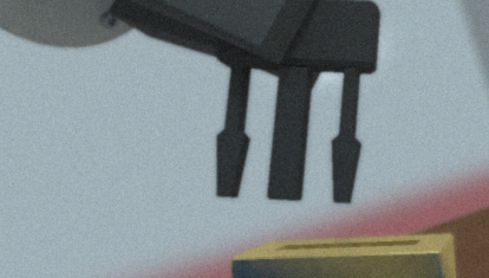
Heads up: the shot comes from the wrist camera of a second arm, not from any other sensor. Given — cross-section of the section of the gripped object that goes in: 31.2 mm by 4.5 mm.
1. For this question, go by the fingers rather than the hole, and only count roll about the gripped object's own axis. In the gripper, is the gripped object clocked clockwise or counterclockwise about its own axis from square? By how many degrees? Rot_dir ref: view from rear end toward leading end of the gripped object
Counterclockwise, 6°
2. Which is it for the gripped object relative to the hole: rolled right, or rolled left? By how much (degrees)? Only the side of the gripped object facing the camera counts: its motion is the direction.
Right, 7°
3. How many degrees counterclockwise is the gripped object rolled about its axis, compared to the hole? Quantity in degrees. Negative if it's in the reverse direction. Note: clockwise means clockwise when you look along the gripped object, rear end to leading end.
7
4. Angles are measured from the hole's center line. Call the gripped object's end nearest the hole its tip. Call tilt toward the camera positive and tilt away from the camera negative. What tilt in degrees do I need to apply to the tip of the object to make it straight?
-5°
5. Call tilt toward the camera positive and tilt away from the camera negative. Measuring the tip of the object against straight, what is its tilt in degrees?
+5°
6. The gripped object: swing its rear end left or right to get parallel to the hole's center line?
Left
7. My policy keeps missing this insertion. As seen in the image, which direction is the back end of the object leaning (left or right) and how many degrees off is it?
Right, 8 degrees
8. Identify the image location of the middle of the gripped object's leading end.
(284, 200)
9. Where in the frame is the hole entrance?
(347, 245)
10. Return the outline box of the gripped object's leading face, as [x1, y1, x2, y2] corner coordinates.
[215, 196, 351, 204]
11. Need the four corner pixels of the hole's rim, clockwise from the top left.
(273, 250), (284, 245), (420, 239), (416, 244)
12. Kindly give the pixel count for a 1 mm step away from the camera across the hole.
0.9
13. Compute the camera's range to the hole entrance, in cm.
10.6 cm
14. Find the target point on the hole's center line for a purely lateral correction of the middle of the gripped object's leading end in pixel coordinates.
(344, 195)
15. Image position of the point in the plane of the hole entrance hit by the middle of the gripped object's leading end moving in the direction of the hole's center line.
(287, 250)
